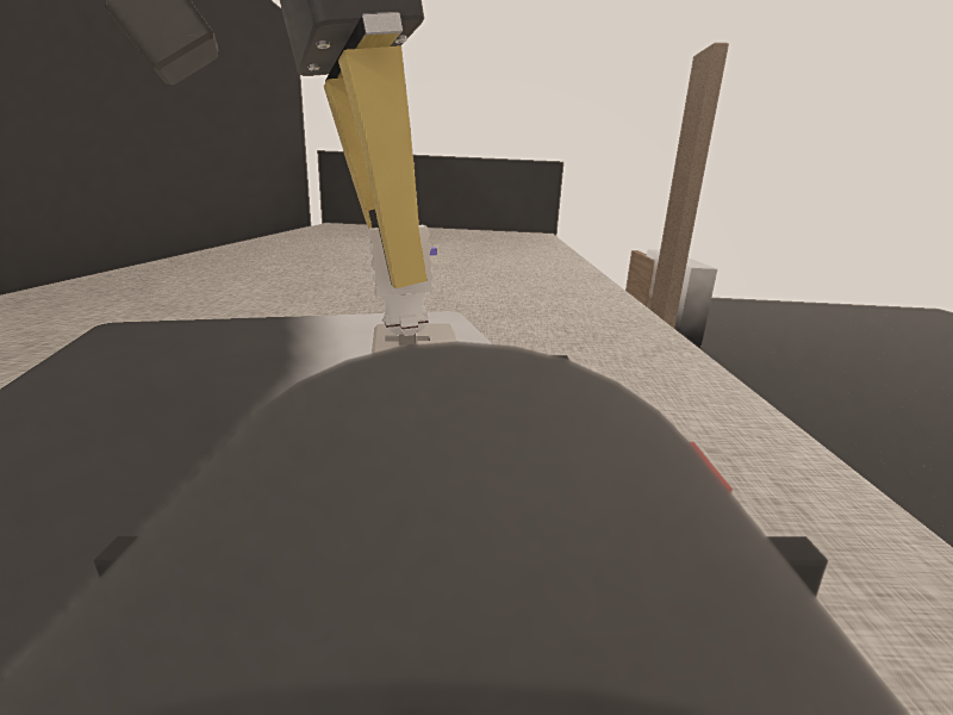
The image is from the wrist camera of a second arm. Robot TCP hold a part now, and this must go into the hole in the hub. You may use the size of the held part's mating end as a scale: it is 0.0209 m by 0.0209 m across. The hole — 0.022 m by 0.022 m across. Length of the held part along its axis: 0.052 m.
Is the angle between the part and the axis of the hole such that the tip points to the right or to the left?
Right
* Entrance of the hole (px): (407, 338)
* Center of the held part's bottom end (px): (407, 332)
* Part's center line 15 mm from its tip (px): (404, 303)
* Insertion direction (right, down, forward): [-0.04, 0.94, 0.34]
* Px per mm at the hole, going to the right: 2.0
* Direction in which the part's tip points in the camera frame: [0.04, 0.94, 0.35]
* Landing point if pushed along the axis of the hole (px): (407, 338)
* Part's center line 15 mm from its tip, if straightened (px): (407, 303)
